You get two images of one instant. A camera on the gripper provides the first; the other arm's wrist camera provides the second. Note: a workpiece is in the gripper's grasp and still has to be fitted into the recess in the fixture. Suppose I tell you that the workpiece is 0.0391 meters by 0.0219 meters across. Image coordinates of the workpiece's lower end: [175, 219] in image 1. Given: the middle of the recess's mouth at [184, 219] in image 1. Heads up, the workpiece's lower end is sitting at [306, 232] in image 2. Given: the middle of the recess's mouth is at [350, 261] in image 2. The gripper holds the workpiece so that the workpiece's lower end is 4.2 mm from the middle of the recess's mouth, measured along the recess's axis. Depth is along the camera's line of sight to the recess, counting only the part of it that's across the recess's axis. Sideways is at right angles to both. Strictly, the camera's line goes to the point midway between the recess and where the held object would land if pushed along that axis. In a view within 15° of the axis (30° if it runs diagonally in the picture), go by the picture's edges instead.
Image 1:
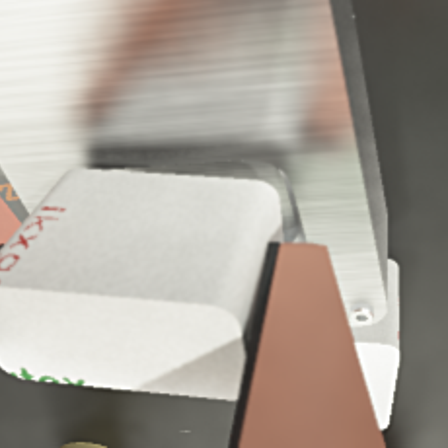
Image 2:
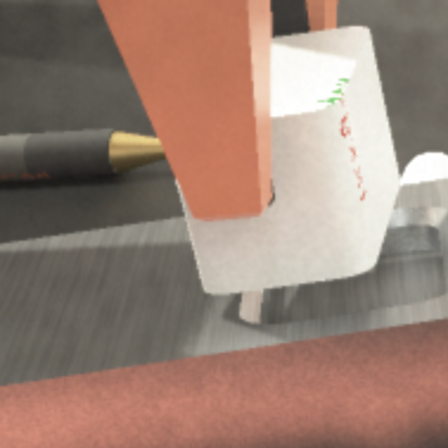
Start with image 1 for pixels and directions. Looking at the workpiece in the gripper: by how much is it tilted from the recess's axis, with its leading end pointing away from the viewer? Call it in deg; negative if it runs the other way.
0

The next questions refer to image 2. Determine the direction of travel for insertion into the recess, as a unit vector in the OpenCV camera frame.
[0.12, 0.90, 0.42]

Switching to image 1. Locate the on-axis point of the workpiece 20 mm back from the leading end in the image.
[114, 337]

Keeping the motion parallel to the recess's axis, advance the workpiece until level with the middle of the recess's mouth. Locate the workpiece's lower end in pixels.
[184, 200]

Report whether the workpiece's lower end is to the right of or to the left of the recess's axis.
Left

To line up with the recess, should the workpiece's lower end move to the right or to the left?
Right

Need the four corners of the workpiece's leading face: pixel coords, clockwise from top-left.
[57, 166], [277, 181], [286, 269], [87, 253]

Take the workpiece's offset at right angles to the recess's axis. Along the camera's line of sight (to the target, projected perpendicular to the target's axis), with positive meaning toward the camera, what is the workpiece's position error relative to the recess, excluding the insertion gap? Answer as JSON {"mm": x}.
{"mm": 5.1}

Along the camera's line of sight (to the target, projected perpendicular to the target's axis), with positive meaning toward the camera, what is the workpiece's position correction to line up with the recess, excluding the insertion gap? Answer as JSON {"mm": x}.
{"mm": -5.1}

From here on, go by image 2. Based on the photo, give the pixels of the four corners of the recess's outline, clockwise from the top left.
[265, 232], [435, 207], [446, 293], [254, 323]

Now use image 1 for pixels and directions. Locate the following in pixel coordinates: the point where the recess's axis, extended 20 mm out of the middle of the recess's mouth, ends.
[137, 330]

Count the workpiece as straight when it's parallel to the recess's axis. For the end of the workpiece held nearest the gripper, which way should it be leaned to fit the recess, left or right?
right

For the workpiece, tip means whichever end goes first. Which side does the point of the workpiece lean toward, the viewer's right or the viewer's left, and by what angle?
The viewer's right, 3°

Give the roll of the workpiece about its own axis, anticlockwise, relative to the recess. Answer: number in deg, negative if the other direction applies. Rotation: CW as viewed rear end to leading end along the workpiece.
-7

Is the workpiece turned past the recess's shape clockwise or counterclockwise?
clockwise

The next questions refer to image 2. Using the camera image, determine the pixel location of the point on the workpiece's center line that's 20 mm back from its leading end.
[272, 83]

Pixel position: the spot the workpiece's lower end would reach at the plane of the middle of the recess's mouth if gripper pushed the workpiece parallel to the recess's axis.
[312, 263]
